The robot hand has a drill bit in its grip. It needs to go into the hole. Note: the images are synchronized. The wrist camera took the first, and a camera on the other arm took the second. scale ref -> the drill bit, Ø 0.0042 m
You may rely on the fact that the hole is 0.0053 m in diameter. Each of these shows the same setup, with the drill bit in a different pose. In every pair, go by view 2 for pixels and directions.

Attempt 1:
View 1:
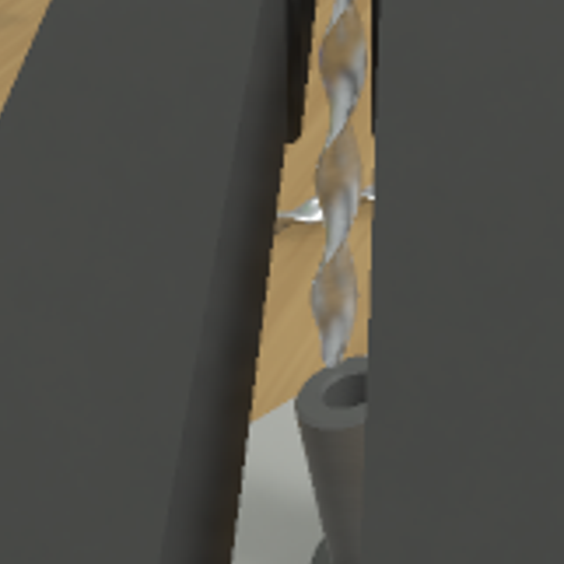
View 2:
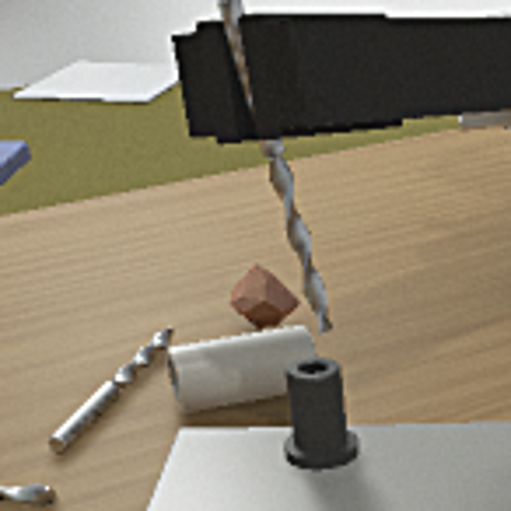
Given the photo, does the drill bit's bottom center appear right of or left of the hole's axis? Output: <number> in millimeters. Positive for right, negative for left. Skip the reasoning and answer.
3.2

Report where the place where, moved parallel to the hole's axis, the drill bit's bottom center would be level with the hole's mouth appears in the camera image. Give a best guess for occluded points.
(329, 359)

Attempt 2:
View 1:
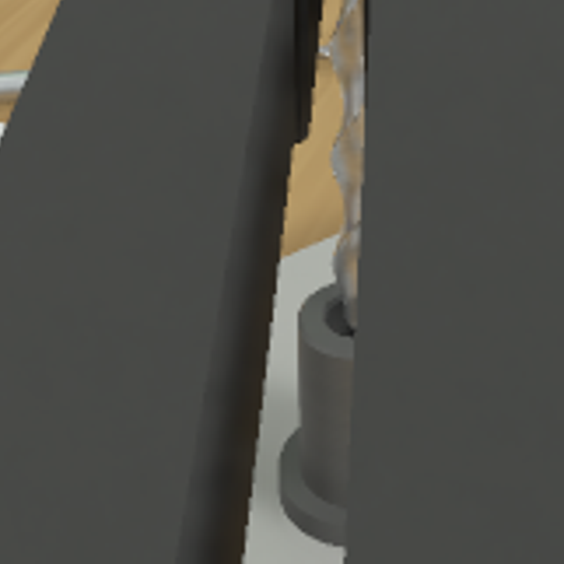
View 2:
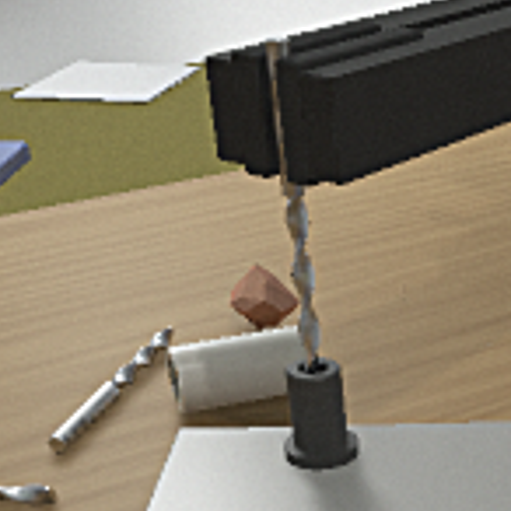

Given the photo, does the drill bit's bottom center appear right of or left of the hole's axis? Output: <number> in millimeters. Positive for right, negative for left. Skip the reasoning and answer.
0.0

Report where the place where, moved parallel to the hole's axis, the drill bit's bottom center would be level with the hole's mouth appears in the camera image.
(313, 367)

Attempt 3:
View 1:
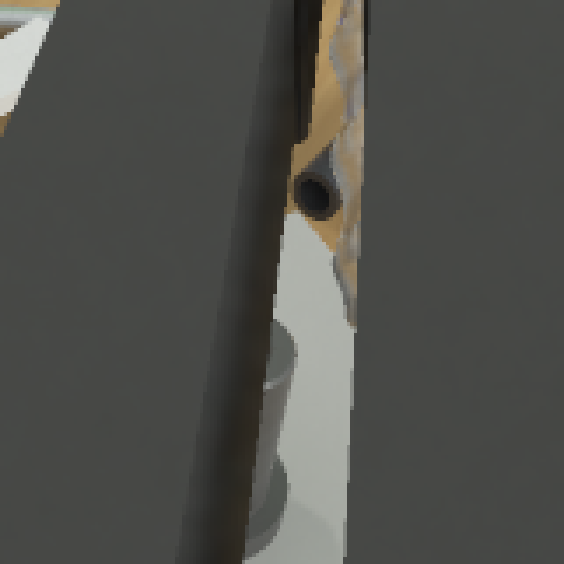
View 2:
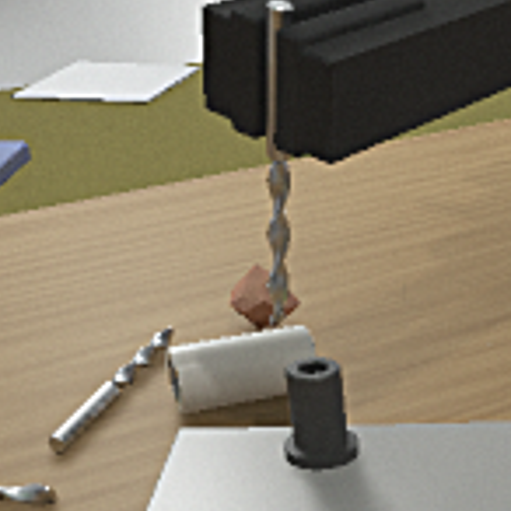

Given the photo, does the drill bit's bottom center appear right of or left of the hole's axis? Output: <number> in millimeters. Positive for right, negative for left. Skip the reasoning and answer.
-5.5

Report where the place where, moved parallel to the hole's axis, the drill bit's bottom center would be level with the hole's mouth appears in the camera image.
(282, 353)

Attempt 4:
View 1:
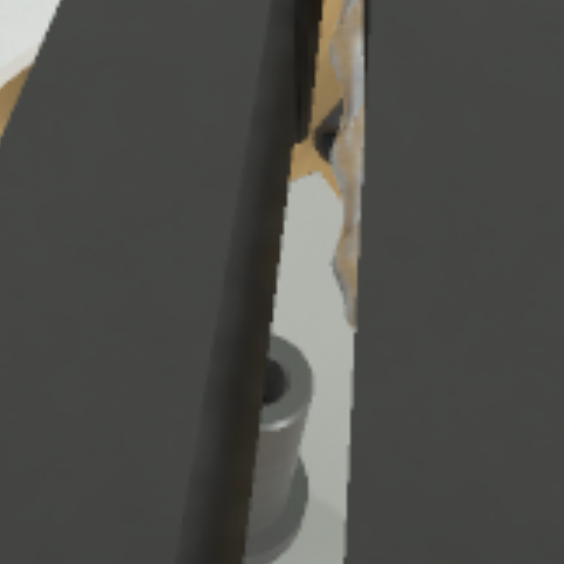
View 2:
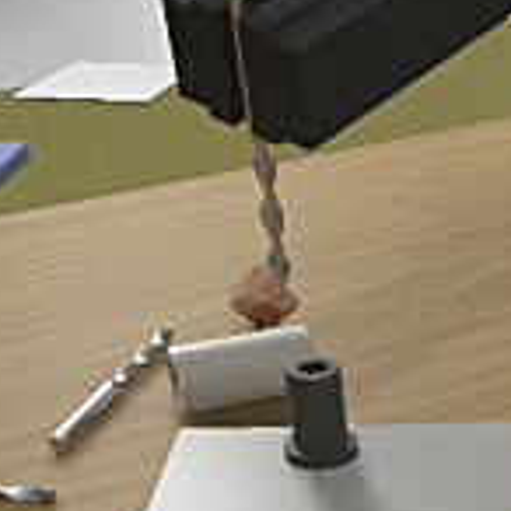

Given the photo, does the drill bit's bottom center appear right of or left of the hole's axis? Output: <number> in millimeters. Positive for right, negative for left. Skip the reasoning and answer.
-4.1

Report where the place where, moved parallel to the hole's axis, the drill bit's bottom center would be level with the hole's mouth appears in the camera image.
(289, 356)
